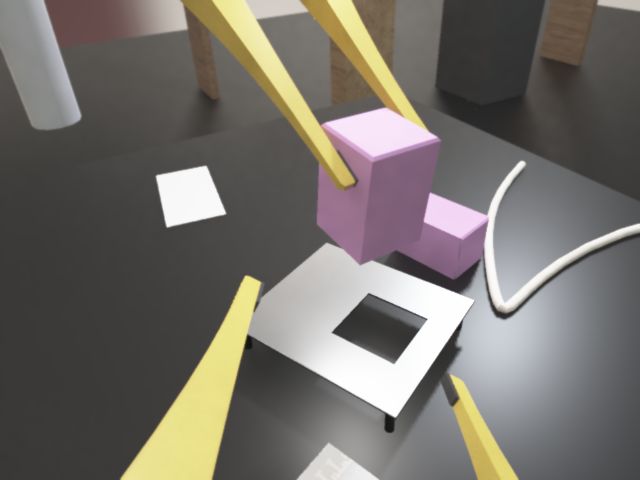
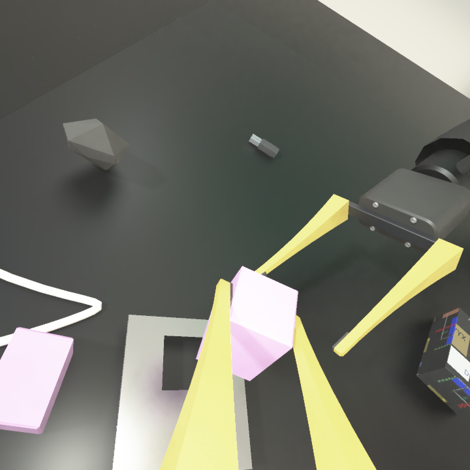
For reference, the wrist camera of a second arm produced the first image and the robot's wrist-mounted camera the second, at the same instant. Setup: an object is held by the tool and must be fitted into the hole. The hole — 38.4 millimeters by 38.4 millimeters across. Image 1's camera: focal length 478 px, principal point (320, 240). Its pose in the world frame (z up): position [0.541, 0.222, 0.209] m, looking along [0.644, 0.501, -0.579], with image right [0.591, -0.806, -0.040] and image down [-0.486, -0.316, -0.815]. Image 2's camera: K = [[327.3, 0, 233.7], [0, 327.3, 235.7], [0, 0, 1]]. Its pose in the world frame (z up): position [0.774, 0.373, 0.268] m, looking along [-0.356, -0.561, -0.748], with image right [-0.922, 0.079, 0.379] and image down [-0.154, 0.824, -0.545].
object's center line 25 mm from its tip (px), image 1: (373, 187)
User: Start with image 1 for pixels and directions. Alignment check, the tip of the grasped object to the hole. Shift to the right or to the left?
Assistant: right
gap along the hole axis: 62.8 mm
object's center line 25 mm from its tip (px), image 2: (245, 326)
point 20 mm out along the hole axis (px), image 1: (381, 298)
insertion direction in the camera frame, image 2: [-0.38, 0.54, 0.75]
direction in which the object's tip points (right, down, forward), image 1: [-0.04, 0.78, 0.63]
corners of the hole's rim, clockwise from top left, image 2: (164, 335), (211, 337), (214, 389), (161, 390)
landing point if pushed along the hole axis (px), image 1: (365, 330)
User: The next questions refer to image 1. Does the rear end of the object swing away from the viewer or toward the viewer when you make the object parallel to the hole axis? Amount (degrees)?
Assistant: 3° away
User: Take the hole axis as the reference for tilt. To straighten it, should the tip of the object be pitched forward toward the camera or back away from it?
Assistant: The tip should be pitched forward toward the camera.
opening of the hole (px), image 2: (188, 362)
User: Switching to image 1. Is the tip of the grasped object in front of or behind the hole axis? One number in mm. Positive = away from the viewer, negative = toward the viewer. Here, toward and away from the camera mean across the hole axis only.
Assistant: -4.0
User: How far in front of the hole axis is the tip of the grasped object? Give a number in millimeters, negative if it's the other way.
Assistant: 4.0
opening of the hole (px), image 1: (380, 325)
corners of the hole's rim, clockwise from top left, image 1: (368, 292), (428, 318), (394, 364), (330, 332)
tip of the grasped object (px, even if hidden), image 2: (229, 344)
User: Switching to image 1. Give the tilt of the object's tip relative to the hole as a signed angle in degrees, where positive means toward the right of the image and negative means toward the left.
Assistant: -5°
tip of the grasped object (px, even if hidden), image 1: (367, 234)
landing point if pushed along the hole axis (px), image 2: (198, 369)
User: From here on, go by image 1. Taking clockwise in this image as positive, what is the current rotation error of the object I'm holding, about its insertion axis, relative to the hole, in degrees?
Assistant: +21°
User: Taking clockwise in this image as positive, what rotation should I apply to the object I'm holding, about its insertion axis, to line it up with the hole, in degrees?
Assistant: -21°
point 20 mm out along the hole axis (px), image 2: (196, 354)
